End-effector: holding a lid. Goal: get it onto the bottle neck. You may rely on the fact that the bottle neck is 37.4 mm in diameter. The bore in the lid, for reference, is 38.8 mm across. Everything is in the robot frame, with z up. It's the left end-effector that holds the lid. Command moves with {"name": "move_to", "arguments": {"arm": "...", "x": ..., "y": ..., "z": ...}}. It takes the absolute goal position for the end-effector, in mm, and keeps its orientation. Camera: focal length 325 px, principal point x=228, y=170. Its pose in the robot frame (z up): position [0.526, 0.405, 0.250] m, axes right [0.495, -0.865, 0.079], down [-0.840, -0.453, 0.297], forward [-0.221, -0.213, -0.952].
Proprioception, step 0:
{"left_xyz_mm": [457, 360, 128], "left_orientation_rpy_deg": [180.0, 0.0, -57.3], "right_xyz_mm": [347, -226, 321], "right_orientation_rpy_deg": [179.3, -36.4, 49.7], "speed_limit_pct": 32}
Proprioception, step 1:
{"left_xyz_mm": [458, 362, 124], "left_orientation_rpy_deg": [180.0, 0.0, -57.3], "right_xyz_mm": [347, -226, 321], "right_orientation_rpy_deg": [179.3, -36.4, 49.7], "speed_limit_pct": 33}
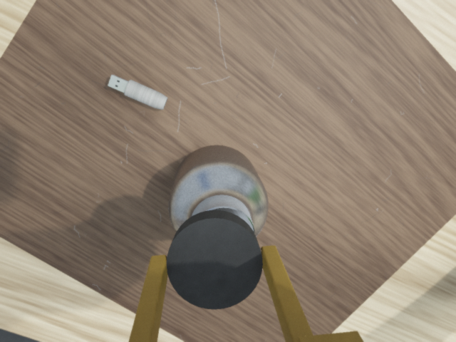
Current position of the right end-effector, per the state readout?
[347, -226, 321]
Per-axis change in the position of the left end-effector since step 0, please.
[1, 2, -4]
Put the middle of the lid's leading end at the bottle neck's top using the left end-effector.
{"name": "move_to", "arguments": {"arm": "left", "x": 453, "y": 353, "z": 93}}
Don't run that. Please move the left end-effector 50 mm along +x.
{"name": "move_to", "arguments": {"arm": "left", "x": 508, "y": 362, "z": 124}}
